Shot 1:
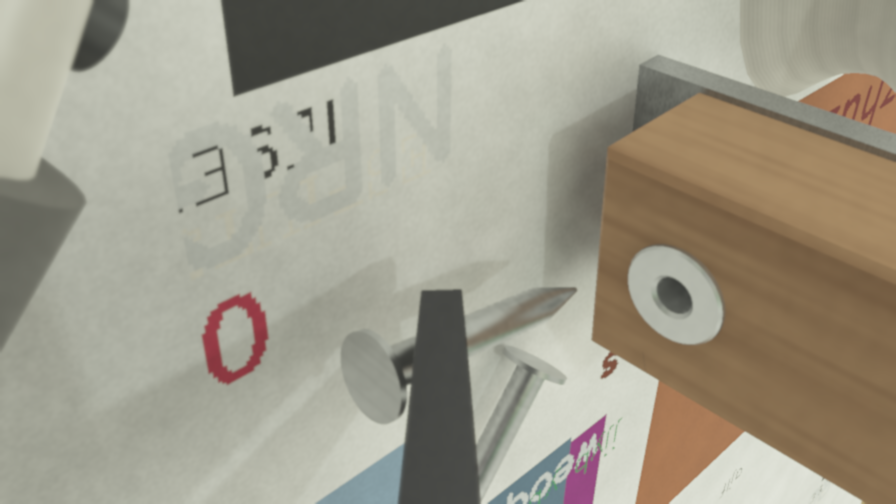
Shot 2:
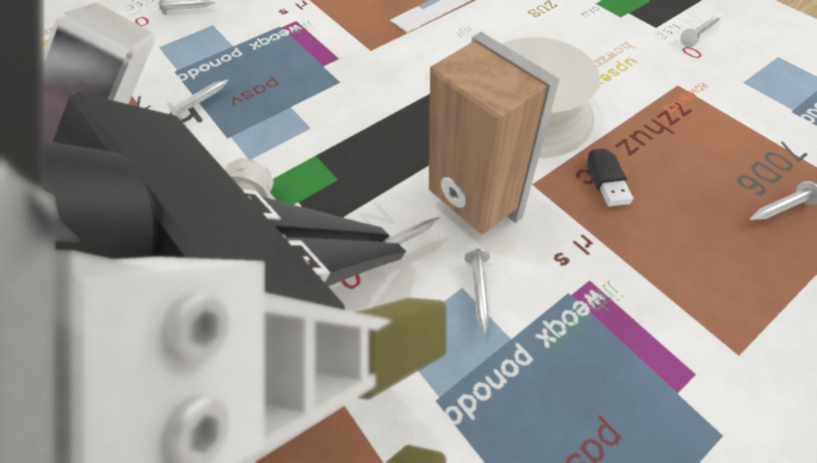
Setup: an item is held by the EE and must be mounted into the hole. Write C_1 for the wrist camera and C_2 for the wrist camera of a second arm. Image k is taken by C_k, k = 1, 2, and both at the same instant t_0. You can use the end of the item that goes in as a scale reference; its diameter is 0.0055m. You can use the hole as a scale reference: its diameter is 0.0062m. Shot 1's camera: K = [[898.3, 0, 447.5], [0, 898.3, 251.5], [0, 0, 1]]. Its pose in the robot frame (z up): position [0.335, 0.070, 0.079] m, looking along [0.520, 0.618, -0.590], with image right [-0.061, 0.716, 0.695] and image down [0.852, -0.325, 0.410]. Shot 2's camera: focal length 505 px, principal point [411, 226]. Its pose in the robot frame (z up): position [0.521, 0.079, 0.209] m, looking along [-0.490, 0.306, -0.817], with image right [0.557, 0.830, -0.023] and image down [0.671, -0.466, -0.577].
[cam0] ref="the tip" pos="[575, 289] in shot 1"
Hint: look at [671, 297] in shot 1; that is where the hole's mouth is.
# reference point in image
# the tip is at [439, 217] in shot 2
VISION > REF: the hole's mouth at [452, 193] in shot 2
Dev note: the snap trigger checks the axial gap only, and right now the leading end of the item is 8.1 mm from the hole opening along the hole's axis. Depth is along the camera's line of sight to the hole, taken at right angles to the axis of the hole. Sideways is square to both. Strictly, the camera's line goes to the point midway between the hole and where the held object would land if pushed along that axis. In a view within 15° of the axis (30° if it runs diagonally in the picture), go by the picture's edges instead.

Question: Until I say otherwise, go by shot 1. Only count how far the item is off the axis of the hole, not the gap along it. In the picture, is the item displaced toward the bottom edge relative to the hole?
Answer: No
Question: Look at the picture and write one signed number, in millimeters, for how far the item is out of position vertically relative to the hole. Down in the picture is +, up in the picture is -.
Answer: -9 mm
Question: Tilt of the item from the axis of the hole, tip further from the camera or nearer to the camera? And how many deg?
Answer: Further, 8°
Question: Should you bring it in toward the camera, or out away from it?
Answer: In toward the camera
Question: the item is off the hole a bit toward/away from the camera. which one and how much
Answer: away, 7 mm
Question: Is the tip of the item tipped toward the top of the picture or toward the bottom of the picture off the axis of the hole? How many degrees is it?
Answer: Down, 8°
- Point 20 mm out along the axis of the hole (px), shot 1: [585, 365]
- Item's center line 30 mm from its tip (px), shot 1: [423, 354]
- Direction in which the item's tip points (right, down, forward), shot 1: [0.74, -0.25, 0.62]
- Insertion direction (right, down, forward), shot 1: [0.72, -0.43, 0.55]
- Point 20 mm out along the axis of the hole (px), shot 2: [420, 216]
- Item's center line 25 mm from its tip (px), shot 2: [393, 241]
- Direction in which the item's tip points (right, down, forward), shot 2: [0.86, -0.45, 0.24]
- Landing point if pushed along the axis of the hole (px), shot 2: [451, 208]
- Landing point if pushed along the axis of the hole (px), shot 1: [608, 265]
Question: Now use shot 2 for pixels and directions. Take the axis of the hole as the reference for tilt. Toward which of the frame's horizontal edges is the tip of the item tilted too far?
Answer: Toward the bottom edge
